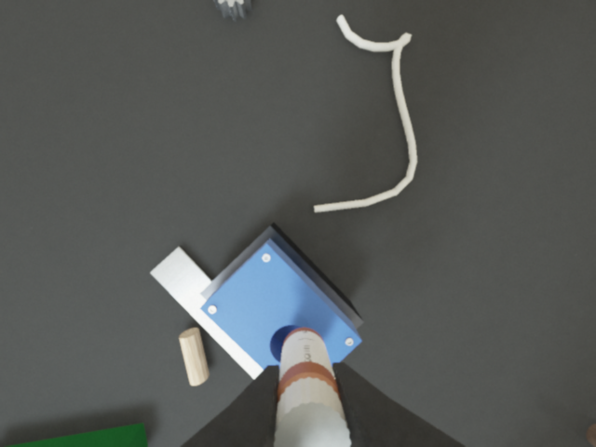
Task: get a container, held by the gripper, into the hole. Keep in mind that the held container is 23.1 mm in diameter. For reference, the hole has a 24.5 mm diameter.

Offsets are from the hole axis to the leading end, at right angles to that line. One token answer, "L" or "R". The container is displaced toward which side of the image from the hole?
R

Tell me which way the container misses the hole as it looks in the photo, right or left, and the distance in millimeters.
Right, 7 millimeters

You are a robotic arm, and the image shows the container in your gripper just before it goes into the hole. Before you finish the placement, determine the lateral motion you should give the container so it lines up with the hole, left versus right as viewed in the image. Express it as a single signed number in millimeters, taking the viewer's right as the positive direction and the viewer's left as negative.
-7 mm

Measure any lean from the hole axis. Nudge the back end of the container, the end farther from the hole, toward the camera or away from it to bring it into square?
Away from it

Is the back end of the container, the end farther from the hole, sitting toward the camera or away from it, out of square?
Toward the camera

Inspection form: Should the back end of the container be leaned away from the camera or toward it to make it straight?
The back end should be leaned 10.0° away from the camera.

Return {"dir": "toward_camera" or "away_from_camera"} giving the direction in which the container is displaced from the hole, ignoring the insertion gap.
{"dir": "toward_camera"}

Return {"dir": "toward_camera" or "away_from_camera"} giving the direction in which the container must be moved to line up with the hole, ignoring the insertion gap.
{"dir": "away_from_camera"}
